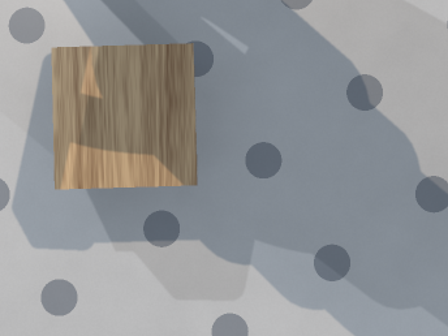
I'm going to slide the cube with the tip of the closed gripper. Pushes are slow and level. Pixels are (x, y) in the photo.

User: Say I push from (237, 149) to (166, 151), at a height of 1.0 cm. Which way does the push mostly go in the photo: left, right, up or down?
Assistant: left

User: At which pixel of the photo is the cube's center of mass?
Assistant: (131, 117)

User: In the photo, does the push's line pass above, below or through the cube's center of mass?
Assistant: Below it

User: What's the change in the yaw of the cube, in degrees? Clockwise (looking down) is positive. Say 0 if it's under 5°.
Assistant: 21
